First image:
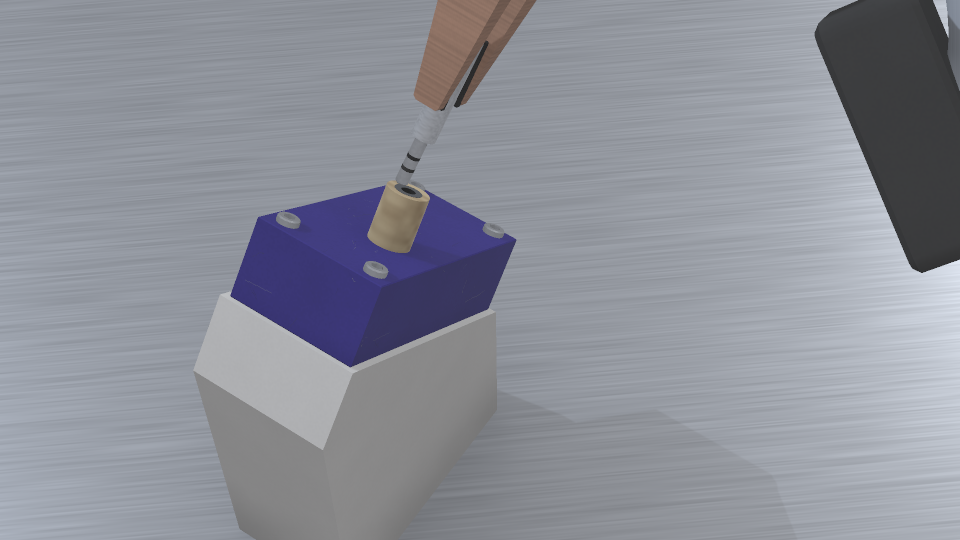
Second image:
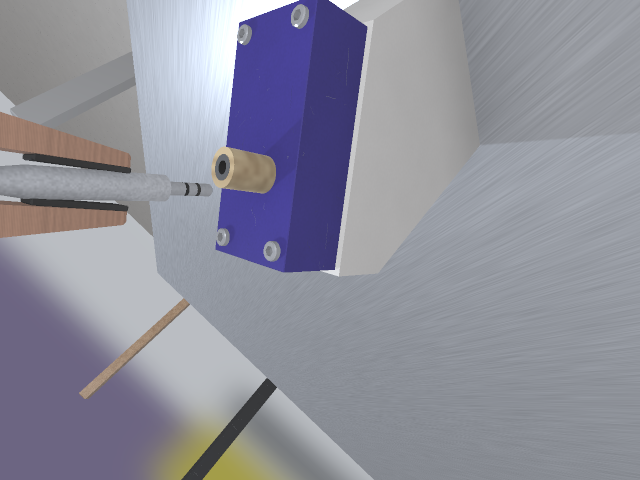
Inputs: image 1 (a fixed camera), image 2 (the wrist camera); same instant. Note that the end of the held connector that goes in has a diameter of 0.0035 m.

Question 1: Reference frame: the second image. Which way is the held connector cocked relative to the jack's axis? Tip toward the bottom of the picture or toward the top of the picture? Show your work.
Tip at (209, 190)
30 mm back along its center line: (96, 185)
If it were straight, that would be at (91, 175)
The difference has a component of 8.1 px toward the bottom of the picture
At about 4.48 px/mm, that's 8.1 / 4.48 = 1.8 mm
Its back end leans asin(1.8 / 30) = 3° that way, so its tip points toward the top of the picture
So: up
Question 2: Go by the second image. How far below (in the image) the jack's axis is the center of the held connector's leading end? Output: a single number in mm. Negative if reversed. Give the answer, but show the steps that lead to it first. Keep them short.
Tip at (209, 190), jack at (222, 167)
Gap along the axis ≈ 3.4 mm
Pushed straight in, it lands at (220, 191)
Its miss has a component of 24.2 px toward the bottom of the picture
Scale that way ≈ 3.51 px/mm
Offset = 24.2 / 3.51 = 6.9 mm
So: 6.9
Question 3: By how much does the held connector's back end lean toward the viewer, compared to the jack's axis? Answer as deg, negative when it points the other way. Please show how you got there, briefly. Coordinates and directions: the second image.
If it were straight, the held connector would be seen about 60° from end-on
It's seen about 53° from end-on
Its back end leans 60 - 53 = 7° toward the viewer, so its tip points away from the viewer
So: 7
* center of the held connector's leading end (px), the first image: (400, 183)
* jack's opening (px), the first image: (408, 191)
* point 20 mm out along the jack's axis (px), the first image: (435, 121)
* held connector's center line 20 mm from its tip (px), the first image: (433, 116)
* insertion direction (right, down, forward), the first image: [-0.36, 0.87, 0.33]
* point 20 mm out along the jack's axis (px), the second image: (152, 155)
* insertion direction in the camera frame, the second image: [0.68, 0.02, 0.73]
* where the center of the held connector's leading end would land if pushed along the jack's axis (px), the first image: (396, 194)
